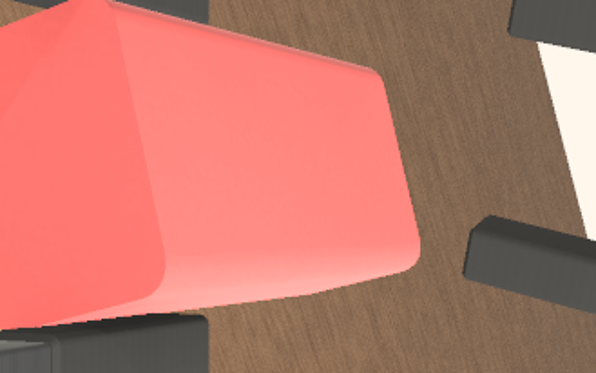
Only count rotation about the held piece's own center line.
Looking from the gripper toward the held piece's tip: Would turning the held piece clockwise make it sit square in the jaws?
Yes

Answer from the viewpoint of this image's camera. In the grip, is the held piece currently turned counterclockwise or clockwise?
Counterclockwise

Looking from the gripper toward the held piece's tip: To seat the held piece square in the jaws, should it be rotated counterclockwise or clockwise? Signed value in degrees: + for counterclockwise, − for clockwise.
-14

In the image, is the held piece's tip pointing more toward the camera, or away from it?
Away
